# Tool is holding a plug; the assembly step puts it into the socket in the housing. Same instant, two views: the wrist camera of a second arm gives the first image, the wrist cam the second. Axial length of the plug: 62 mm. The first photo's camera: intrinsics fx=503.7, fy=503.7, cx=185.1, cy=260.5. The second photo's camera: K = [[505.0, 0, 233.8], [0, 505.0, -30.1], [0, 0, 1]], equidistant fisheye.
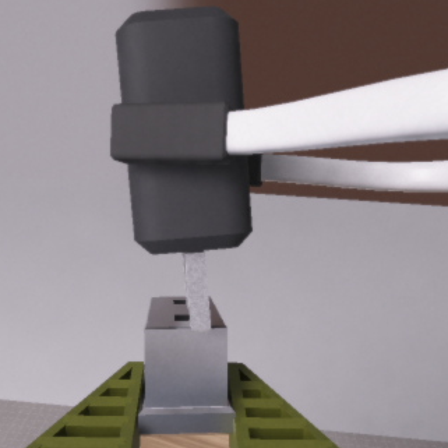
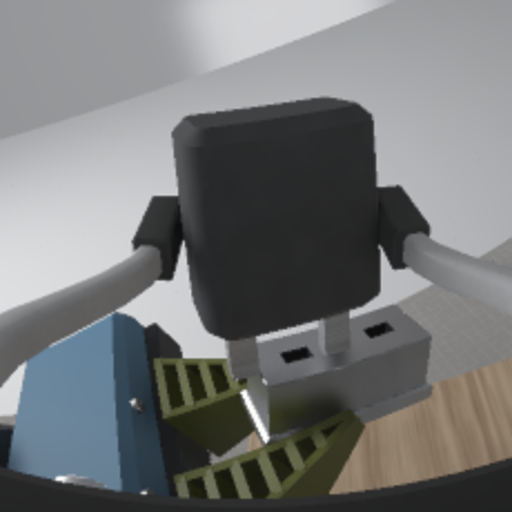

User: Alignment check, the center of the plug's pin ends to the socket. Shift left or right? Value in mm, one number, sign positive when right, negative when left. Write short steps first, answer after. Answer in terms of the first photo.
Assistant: Leading end at [197, 317], socket at [183, 309]
Gap along the axis ≈ 0.5 mm
Pushed straight in, it lands at [197, 319]
Its miss has a component of 14.4 px right
Scale that way ≈ 4.1 px/mm
Offset = 14.4 / 4.1 = 3.5 mm
So: -3.5
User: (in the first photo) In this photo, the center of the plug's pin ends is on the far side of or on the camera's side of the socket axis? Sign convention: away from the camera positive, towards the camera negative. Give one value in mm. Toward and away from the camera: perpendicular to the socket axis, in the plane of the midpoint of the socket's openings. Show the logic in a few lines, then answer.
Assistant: The first photo: leading end at [197, 317], socket at [183, 309]
The second photo: leading end at [290, 363], socket at [339, 342]
Let g be the gap along the axis, d the offset away from the first photo's camera, and s the offset to the right in the first photo
s ≈ 3.5 mm
In the first photo it looks -2.0 mm out along the axis: 0.98 g + 0.18 d = -2.0
In the second photo it looks -10.8 mm across the axis (right is positive): 0.91 d + 0.4 s = -10.8
Solving: g = 0.4 mm, d = -13.4 mm
So: -13.4
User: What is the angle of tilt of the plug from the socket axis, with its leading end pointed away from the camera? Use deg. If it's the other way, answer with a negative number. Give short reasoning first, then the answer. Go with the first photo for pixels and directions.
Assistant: If it were straight, the plug would be seen about 79° from end-on
It's seen about 78° from end-on
Its rear end leans 79 - 78 = 1° towards the camera, so its leading end points away from the camera
So: 1
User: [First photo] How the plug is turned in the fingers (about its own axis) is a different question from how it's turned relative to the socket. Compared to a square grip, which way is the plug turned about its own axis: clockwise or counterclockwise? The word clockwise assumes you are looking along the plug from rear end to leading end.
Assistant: Counterclockwise
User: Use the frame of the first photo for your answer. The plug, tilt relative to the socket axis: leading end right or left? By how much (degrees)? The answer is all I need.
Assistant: Right, 4°
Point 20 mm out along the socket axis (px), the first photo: [182, 231]
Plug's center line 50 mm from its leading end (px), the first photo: [179, 95]
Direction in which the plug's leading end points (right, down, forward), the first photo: [0.08, 0.99, 0.10]
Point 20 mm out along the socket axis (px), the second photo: [340, 278]
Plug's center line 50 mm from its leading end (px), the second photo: [274, 168]
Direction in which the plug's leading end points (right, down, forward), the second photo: [0.09, 0.99, -0.13]
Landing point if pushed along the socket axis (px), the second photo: [290, 364]
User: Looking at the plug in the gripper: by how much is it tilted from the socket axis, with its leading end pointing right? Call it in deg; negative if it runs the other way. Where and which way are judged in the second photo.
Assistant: 2
